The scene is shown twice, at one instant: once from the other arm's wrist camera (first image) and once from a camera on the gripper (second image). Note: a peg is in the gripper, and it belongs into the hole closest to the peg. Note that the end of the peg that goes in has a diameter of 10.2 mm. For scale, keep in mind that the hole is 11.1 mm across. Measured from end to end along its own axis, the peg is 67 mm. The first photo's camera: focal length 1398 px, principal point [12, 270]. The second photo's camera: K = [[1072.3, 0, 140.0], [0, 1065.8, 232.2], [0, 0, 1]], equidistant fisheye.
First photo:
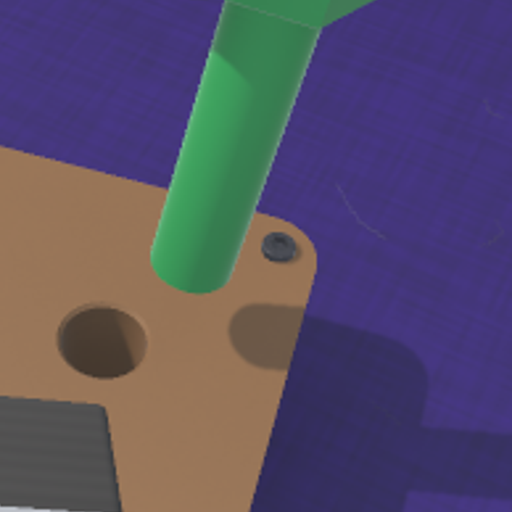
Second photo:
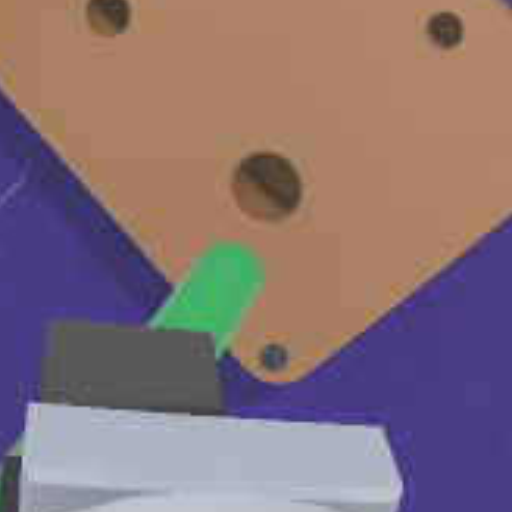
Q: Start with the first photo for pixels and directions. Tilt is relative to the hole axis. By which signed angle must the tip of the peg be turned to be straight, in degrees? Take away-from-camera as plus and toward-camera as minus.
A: +5°

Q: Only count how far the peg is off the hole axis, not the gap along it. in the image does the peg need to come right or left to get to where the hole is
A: left

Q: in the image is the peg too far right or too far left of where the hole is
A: too far right

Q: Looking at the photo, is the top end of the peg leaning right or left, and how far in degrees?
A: Right, 7°

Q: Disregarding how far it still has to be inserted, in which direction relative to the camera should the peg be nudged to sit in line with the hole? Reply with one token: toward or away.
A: toward
